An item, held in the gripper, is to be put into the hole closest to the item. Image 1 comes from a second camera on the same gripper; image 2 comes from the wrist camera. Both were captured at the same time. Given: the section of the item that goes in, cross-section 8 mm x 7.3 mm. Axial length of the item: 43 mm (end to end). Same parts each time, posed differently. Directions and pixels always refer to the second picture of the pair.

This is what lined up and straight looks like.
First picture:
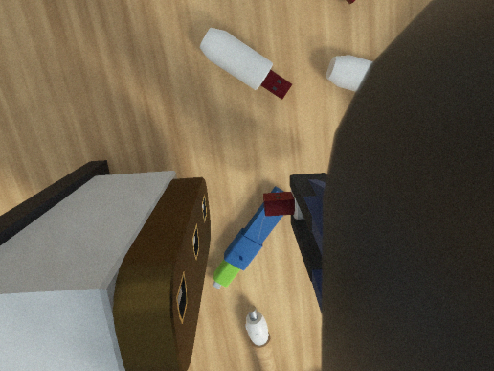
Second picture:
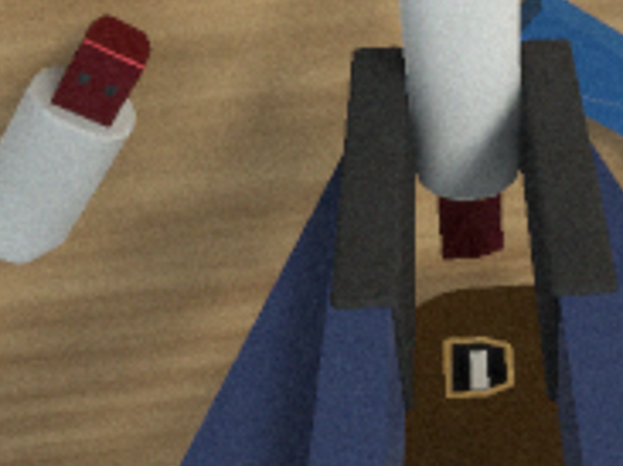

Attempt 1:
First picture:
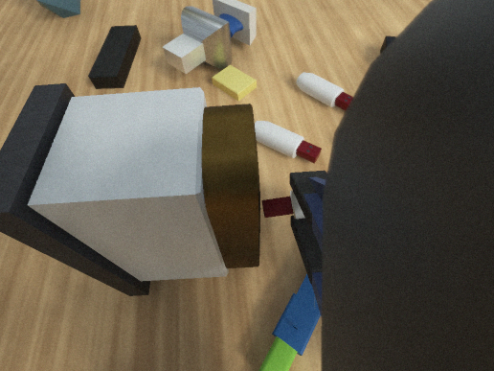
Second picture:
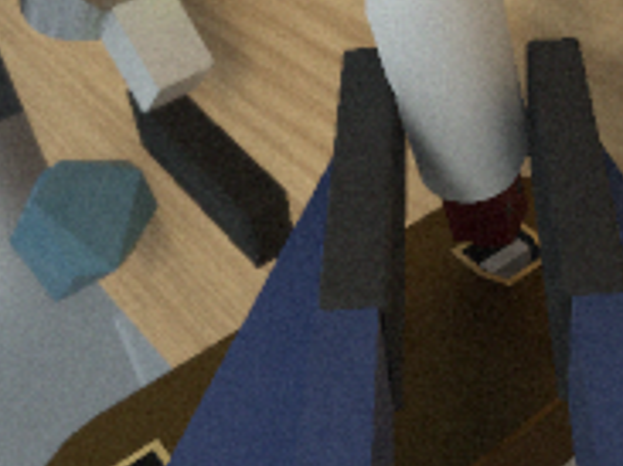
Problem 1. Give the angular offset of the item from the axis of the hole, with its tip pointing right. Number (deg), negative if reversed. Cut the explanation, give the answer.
+8
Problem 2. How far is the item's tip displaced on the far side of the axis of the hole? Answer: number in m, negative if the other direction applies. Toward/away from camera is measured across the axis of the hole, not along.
+0.0013
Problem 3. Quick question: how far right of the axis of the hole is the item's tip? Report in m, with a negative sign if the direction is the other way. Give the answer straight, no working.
-0.0014
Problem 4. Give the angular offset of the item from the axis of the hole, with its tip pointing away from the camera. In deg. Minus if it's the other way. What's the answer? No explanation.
+7
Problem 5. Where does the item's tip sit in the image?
[493, 222]

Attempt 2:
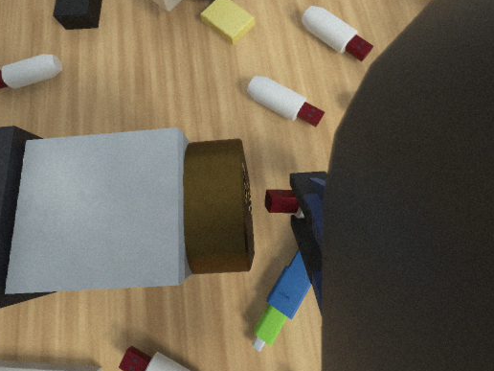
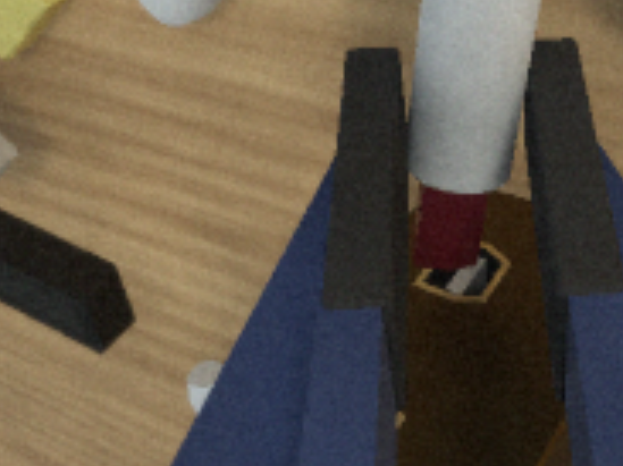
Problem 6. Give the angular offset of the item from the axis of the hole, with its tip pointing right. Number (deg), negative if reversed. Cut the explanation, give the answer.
-12
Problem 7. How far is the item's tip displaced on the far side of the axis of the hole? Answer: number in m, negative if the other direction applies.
-0.0030
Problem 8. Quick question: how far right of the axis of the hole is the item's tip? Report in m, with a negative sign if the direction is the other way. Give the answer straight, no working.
-0.0023
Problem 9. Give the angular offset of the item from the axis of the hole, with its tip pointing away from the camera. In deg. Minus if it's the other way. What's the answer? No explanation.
-12
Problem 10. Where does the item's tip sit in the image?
[444, 251]

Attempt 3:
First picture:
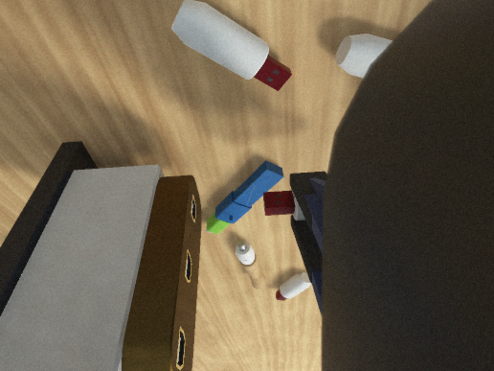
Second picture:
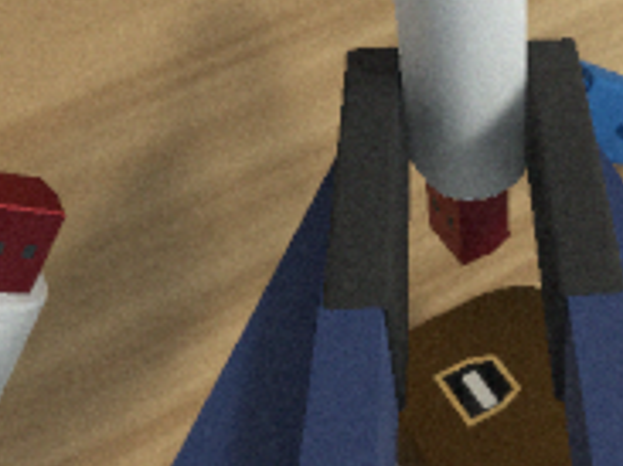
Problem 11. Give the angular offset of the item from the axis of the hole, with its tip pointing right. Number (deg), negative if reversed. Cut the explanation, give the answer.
0
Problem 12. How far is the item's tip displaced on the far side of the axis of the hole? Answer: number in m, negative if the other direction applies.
-0.0001
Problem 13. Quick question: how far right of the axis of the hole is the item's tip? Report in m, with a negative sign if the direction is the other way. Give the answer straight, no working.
+0.0001
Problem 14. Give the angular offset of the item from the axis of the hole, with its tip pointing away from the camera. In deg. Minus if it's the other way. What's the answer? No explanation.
0
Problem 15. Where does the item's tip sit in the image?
[472, 235]

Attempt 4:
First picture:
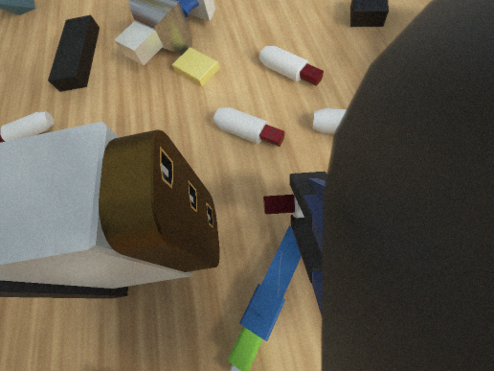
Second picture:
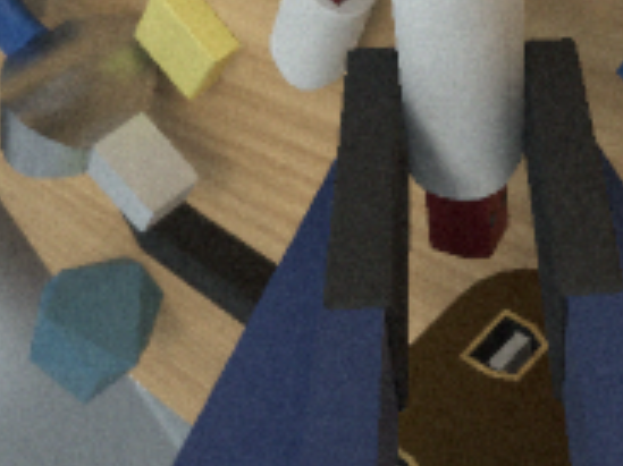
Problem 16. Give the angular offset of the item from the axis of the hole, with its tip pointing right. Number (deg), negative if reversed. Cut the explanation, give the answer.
-8
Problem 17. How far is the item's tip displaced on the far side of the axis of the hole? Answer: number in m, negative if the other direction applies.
-0.0008
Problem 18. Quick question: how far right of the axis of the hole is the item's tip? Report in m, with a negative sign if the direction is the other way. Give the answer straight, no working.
-0.0011
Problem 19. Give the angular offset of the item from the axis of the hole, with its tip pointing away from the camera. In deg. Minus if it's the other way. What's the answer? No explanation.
0
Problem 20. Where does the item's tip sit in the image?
[471, 235]

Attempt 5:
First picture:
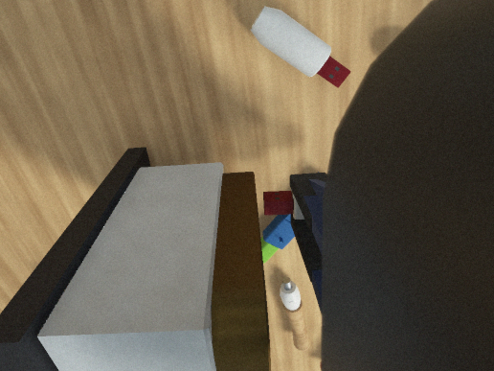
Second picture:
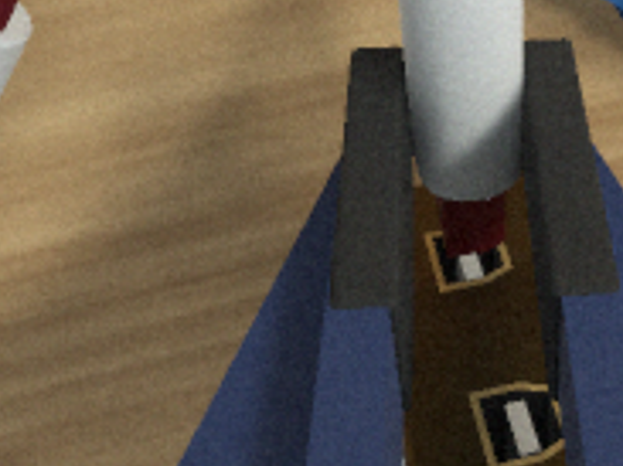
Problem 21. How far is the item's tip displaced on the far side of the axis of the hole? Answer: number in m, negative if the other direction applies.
+0.0012
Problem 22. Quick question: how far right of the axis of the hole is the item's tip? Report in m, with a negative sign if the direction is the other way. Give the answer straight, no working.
+0.0005
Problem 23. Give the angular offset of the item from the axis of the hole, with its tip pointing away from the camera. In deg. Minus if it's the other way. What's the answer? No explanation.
+3
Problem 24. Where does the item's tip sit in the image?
[471, 230]
